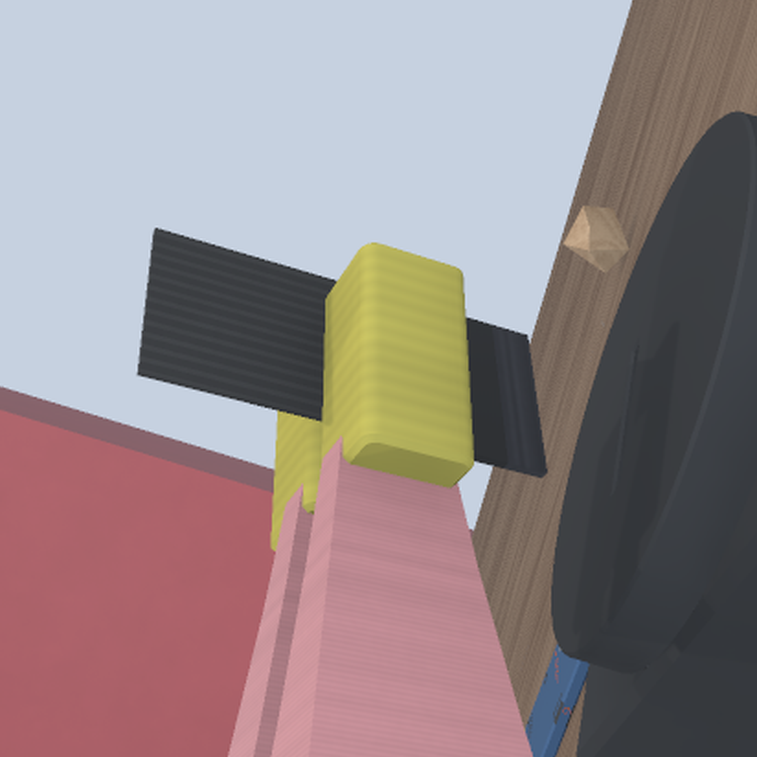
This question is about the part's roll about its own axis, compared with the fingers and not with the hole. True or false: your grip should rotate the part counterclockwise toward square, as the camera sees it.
False

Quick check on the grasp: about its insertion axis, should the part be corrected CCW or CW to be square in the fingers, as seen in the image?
CW

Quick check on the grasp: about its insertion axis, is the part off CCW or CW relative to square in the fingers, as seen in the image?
CCW

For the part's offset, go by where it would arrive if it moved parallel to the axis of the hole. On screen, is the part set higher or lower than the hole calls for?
lower

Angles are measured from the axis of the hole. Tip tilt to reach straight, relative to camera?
20.6° toward the camera.

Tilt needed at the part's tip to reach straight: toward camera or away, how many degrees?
Toward, 20.6°

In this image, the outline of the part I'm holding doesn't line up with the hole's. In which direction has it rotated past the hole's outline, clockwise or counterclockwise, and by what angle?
Counterclockwise, 3.8°.

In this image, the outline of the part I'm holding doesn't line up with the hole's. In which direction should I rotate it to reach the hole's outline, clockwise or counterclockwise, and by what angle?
Clockwise, 3.8°.

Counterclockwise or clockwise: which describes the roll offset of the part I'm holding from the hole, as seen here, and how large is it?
Counterclockwise, 3.8°.
